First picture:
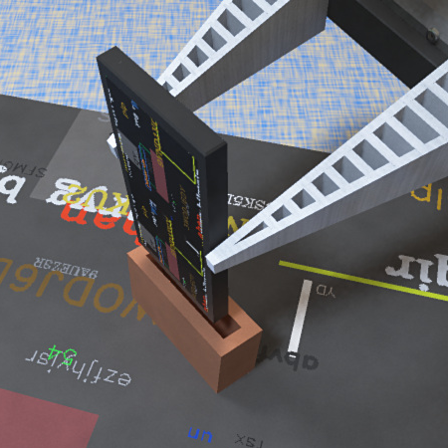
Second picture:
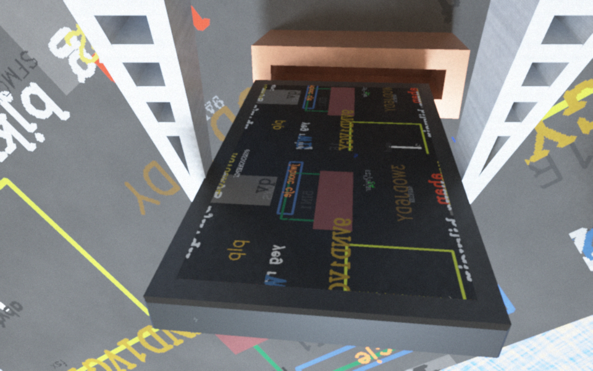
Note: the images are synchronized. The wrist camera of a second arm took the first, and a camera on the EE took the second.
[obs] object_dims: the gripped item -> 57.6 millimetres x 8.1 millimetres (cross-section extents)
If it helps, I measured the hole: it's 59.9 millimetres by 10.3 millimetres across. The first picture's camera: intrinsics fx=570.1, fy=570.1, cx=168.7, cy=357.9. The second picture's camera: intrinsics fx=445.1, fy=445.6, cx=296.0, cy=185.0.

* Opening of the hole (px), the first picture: [191, 289]
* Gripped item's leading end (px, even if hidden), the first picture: [181, 276]
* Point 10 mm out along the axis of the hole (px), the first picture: [191, 276]
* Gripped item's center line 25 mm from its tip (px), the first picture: [177, 243]
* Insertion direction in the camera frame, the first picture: [0.02, 0.51, 0.86]
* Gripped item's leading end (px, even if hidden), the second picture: [339, 92]
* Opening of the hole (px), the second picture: [355, 82]
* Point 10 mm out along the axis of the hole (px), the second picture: [354, 90]
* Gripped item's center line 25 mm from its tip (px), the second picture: [336, 125]
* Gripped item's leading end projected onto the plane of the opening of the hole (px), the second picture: [340, 87]
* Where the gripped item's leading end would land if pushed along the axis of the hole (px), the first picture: [181, 284]
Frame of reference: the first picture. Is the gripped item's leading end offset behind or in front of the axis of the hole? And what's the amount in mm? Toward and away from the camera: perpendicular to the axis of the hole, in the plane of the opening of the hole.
Behind, 3 mm
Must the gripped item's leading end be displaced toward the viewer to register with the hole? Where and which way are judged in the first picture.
Yes
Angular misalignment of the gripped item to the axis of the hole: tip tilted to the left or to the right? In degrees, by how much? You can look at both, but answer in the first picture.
Right, 4 degrees
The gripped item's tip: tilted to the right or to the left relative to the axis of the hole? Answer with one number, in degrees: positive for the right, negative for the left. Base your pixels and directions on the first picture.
+4
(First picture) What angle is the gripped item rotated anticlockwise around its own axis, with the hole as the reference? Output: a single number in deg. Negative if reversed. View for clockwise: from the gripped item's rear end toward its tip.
0
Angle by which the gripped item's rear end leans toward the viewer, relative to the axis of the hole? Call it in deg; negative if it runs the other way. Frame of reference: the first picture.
+5
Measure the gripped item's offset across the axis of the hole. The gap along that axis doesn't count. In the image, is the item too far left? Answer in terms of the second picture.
Yes
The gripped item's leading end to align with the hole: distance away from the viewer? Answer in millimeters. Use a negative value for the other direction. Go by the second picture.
-2
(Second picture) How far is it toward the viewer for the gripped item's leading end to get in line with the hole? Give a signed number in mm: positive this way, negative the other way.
+2
